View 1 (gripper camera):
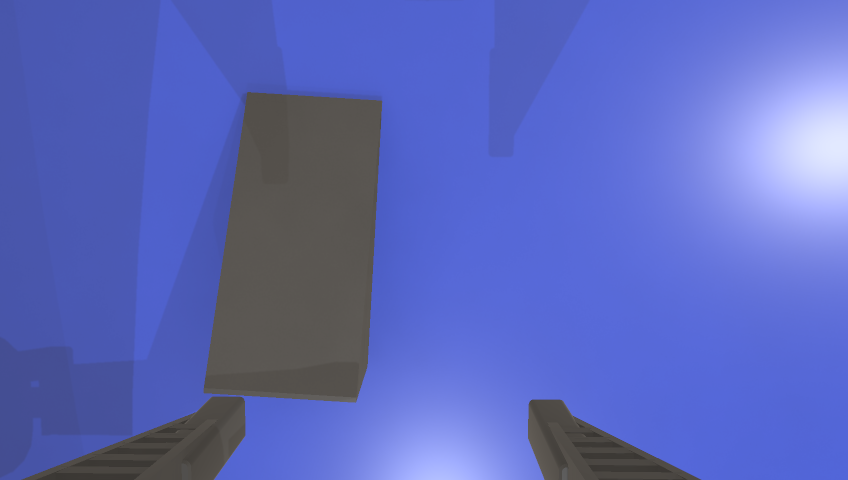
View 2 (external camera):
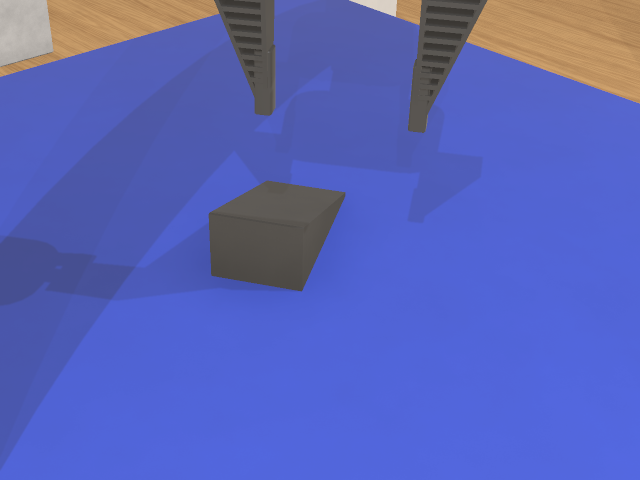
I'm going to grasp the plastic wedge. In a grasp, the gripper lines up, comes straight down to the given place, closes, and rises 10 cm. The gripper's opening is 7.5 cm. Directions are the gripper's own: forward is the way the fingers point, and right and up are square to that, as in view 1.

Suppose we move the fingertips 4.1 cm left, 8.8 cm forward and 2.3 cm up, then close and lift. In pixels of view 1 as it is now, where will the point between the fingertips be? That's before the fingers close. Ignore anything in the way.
(302, 278)

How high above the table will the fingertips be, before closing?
1.7 cm

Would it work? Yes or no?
Yes

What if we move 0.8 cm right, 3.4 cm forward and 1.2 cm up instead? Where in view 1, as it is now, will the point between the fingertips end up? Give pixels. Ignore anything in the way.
(417, 340)

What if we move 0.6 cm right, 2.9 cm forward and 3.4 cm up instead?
(412, 273)

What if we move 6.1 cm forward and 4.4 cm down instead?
(397, 467)

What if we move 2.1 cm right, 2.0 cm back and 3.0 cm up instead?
(473, 327)

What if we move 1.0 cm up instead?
(386, 382)

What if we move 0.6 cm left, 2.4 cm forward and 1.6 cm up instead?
(371, 336)

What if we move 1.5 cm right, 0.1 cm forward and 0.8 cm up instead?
(442, 389)
